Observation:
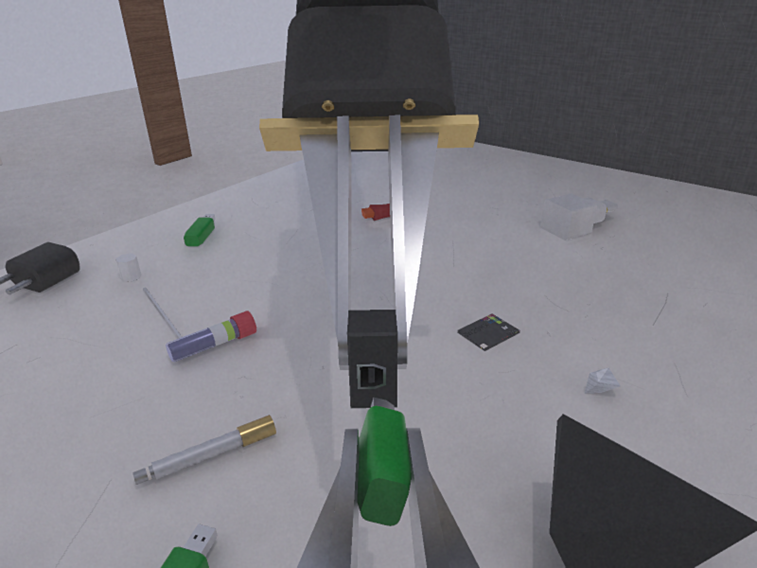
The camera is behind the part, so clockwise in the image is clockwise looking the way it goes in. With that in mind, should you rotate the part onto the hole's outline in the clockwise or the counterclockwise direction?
Rotate it in the counterclockwise direction.
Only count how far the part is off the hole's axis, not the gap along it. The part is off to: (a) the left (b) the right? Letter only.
b
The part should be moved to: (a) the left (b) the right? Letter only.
a
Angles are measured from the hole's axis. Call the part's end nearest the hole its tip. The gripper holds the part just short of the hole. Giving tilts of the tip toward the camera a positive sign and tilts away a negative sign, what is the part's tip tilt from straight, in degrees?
-13°
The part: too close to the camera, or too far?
Too far
